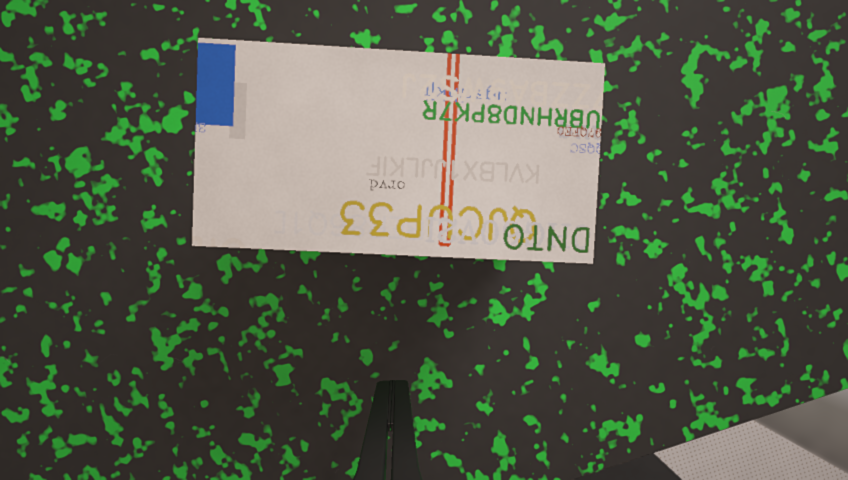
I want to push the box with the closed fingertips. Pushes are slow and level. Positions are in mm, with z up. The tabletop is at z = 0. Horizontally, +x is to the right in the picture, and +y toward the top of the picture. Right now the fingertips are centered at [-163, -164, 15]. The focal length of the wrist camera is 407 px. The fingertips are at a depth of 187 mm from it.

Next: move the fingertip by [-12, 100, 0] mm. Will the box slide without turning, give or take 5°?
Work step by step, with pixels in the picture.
The push goes from [392, 383] to [364, 164].
In the picture, it goes mostly up.
The center of mass is at [403, 173]. Projected to the push's height, it's at [404, 181].
The push's line passes left of the center of mass.
Pushing up, left of the center of mass, turns it clockwise.
Answer: No
